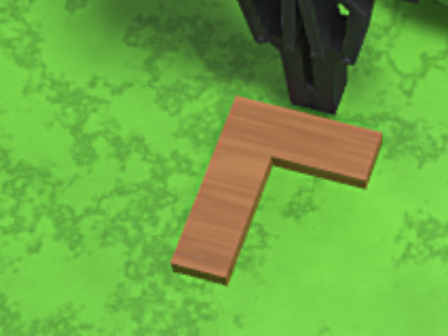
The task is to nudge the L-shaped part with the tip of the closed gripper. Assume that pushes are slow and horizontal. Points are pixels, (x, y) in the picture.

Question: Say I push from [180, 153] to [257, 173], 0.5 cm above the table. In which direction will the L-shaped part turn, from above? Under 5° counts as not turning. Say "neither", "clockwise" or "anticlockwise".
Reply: neither
